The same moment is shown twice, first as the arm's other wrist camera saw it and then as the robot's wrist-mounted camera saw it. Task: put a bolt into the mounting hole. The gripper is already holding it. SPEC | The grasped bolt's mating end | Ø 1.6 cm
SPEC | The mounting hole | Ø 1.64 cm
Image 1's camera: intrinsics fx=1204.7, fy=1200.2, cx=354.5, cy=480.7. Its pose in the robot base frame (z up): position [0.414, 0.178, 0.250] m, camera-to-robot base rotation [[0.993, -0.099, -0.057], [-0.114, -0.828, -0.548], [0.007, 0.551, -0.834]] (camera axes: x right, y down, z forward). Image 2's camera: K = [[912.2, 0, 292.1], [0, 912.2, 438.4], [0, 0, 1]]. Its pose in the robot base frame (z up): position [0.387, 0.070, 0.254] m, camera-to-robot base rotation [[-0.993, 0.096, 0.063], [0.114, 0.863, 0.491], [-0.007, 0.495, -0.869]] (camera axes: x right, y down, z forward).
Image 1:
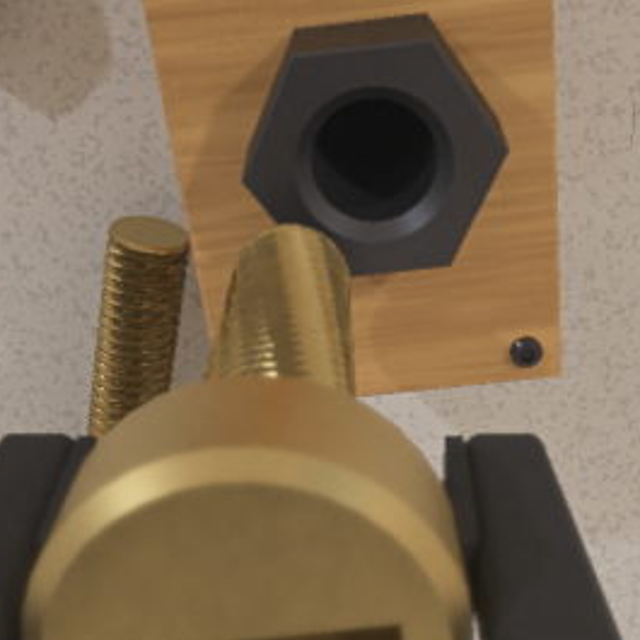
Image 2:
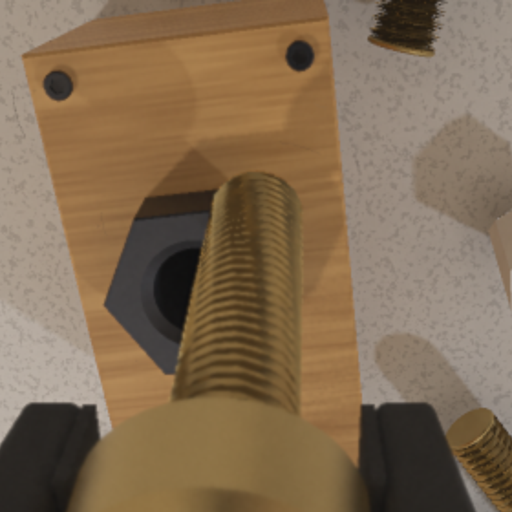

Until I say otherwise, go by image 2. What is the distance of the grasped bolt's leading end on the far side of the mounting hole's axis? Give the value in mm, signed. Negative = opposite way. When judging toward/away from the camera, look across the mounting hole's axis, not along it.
-17.4
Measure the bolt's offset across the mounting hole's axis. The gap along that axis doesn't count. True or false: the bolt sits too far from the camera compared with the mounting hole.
False
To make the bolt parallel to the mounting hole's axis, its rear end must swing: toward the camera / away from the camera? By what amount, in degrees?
Toward, 7.7°
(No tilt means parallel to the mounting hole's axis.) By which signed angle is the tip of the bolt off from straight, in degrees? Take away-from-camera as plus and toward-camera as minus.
-7.7°
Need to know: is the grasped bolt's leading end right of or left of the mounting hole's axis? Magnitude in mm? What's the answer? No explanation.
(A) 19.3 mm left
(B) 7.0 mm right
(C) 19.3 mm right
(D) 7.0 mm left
B
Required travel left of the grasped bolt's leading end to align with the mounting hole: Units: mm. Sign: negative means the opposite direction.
+7.0
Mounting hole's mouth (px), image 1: [374, 166]
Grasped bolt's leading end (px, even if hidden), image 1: [291, 280]
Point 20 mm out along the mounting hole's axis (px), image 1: [378, 225]
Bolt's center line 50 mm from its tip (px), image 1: [275, 426]
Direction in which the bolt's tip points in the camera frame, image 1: [-0.02, -0.43, 0.90]
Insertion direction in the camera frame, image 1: [-0.01, -0.55, 0.83]
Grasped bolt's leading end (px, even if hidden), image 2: [257, 213]
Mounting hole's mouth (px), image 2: [197, 296]
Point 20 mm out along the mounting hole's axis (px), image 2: [185, 340]
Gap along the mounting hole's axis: 1.1 mm
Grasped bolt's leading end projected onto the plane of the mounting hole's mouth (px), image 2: [257, 211]
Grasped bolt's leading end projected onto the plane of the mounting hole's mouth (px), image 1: [292, 277]
